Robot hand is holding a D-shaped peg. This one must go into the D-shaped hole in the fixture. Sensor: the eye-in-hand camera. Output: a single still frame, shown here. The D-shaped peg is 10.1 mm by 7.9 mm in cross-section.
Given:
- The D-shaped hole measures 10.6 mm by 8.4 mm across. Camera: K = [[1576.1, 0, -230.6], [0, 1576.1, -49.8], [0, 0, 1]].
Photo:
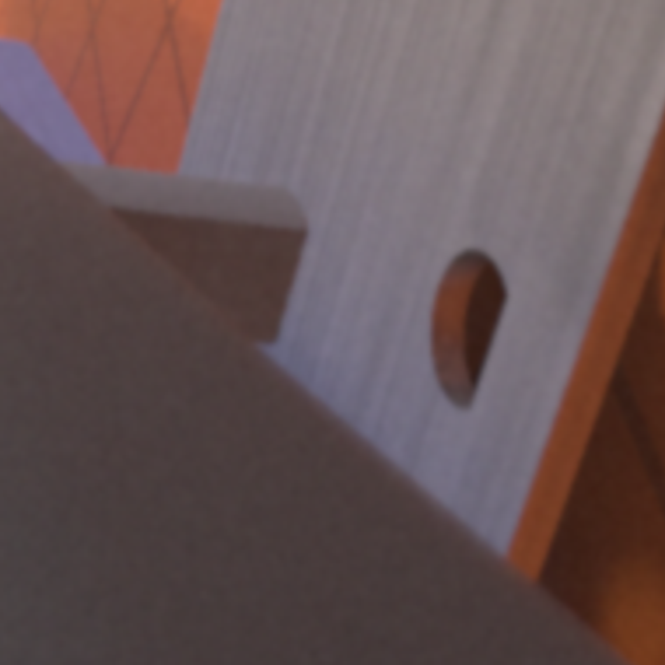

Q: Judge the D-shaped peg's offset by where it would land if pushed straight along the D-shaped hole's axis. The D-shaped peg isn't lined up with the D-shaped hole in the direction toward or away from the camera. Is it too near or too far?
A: Too near
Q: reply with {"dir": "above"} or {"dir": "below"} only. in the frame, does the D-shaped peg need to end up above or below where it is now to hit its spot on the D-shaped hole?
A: {"dir": "below"}
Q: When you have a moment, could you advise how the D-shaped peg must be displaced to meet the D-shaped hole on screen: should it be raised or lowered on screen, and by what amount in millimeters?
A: Lowered, 2.3 mm
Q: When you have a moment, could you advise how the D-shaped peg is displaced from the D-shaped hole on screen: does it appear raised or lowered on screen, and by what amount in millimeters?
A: Raised, 2.3 mm
